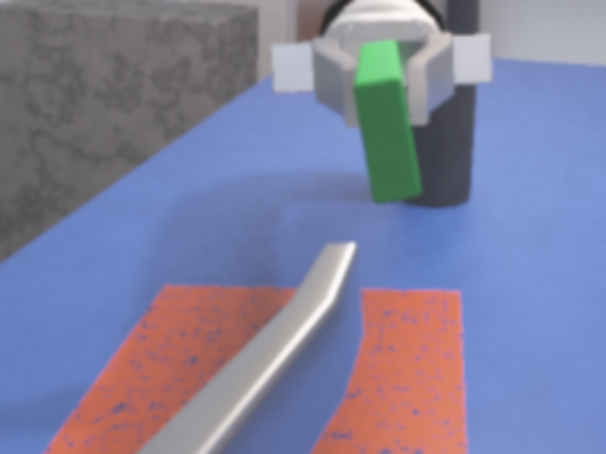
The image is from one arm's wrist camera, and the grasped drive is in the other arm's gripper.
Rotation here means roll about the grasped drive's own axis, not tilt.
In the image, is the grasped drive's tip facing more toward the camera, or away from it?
toward
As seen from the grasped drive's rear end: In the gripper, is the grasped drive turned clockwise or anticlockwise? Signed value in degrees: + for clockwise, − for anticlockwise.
+7
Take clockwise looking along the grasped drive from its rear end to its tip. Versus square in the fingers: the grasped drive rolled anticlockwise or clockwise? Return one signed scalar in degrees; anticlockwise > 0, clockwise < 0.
-7
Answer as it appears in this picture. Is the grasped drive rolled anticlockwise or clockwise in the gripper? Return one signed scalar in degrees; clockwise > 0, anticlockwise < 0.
-7
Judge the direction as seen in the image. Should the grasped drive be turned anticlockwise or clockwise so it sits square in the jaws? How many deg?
clockwise, 7 degrees
